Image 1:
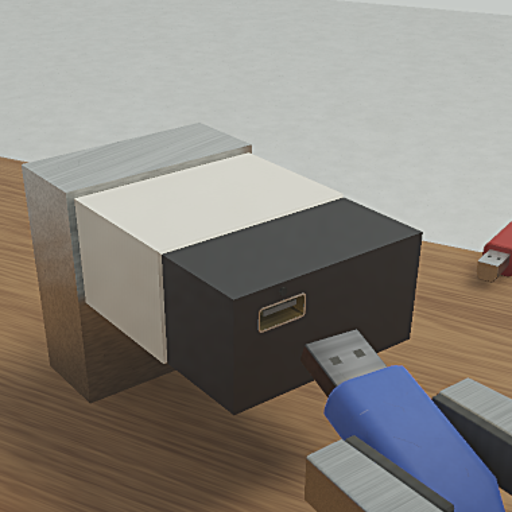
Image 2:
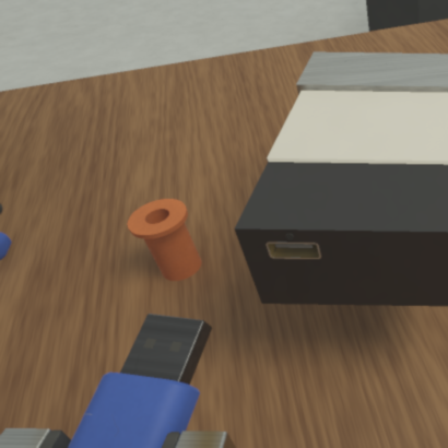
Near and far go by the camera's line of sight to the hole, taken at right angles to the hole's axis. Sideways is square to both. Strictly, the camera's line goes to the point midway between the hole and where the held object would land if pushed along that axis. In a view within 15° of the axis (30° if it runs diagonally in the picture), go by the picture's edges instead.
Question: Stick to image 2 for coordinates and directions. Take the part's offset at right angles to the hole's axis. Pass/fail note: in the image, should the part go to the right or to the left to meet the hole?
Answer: To the right

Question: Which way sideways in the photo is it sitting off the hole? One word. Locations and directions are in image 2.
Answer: left

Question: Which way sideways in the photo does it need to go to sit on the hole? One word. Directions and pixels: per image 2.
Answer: right

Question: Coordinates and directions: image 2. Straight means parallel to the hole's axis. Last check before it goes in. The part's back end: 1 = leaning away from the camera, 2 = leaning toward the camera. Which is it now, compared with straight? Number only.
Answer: 1

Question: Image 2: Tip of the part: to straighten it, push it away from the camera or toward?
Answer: Away

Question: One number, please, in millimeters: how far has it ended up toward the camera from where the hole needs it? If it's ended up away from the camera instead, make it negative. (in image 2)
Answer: +3 mm

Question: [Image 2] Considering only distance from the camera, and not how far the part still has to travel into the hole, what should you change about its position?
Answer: Move it farther from the camera
